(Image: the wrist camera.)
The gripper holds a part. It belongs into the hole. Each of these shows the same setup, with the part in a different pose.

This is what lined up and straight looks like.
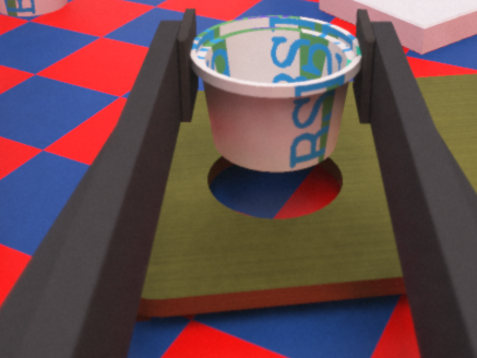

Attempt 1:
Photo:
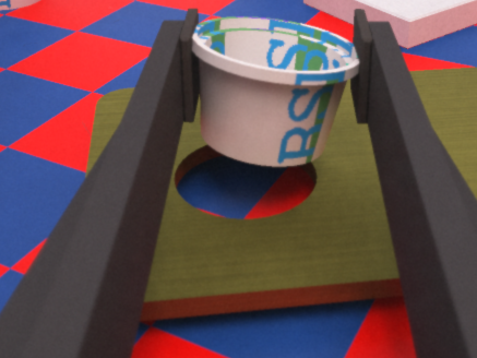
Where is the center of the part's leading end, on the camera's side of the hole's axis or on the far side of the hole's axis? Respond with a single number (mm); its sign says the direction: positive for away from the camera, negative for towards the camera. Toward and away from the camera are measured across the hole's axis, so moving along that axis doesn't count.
4.2
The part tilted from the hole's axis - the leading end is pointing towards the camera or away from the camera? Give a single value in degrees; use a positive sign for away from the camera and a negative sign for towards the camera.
-6
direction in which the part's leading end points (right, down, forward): [-0.14, 0.94, 0.30]

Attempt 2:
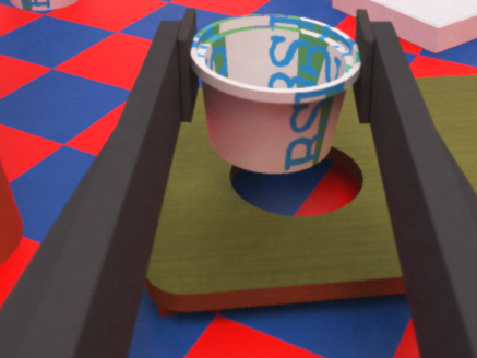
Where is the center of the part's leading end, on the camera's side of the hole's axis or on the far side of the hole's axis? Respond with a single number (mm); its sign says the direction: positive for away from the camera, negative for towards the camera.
-1.4
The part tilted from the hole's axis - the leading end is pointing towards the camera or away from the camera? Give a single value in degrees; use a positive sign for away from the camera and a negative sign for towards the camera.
2
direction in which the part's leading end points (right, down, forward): [-0.05, 0.89, 0.45]

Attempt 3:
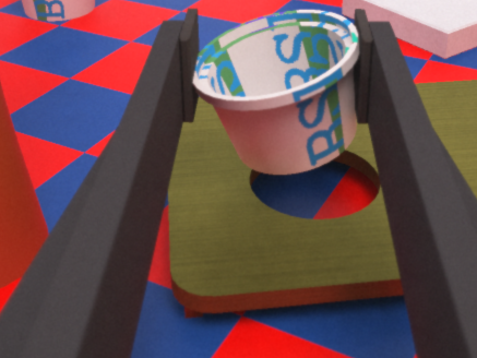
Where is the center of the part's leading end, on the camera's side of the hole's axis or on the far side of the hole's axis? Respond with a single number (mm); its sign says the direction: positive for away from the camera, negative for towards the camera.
-3.5
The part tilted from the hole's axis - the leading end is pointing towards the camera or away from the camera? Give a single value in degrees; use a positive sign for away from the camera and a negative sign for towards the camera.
5
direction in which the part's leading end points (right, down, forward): [0.24, 0.85, 0.46]

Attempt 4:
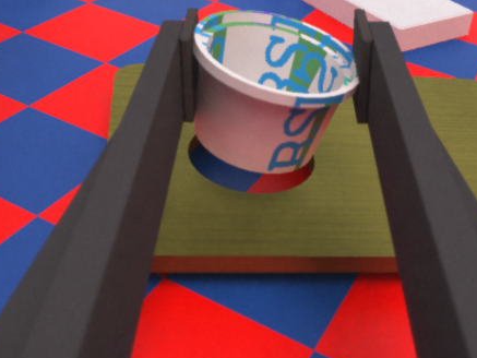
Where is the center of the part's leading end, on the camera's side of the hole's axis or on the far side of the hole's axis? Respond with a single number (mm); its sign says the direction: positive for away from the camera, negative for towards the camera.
-8.3
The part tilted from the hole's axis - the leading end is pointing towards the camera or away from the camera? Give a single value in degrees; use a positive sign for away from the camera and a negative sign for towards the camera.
1
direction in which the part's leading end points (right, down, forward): [-0.24, 0.86, 0.44]

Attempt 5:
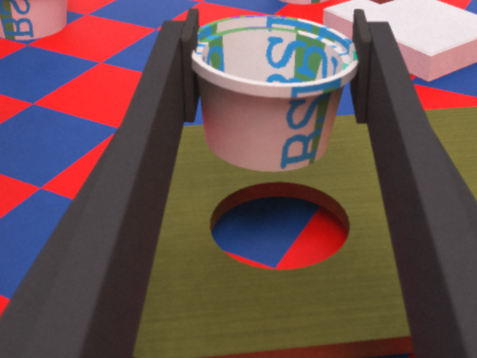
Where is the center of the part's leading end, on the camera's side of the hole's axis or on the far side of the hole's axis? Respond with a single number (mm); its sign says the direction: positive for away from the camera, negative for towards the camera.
7.1
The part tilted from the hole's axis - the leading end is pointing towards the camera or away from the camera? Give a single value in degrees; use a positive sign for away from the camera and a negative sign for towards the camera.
0
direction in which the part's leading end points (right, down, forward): [-0.06, 0.91, 0.41]

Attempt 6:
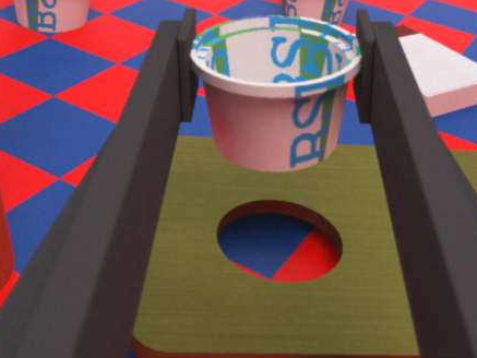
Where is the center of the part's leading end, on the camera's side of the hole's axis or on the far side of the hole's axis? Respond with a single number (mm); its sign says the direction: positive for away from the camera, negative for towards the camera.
-3.1
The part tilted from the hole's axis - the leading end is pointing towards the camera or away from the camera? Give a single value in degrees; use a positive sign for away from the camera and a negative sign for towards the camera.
1
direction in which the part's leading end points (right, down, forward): [0.00, 0.91, 0.41]

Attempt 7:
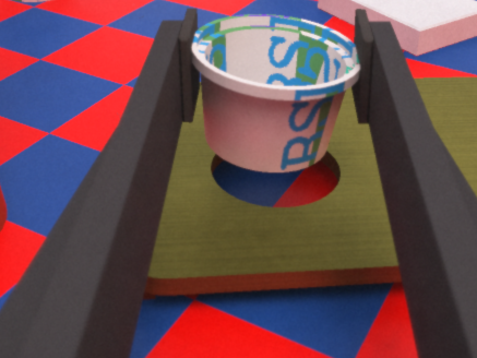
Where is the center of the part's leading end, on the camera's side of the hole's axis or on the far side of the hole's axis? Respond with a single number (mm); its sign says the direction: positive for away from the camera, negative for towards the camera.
-5.7
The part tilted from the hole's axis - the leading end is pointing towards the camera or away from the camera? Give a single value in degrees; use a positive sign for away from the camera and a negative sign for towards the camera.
0
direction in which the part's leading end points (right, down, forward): [-0.10, 0.90, 0.42]
